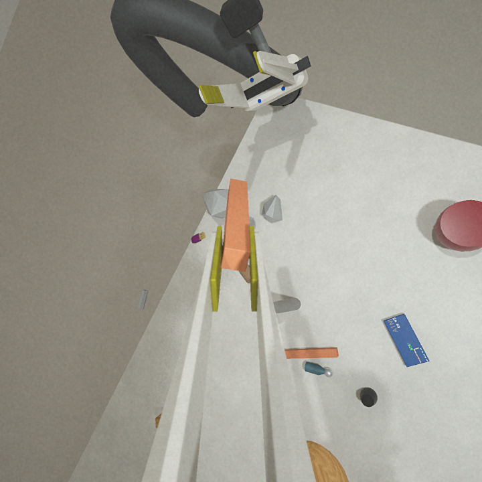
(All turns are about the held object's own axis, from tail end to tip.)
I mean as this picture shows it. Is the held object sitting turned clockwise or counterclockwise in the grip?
Clockwise
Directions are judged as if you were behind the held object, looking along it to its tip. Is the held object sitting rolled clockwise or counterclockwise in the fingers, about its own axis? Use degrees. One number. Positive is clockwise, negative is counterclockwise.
+11
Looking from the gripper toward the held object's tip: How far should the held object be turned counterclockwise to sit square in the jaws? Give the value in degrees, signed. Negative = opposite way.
+11
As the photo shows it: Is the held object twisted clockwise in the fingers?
Yes
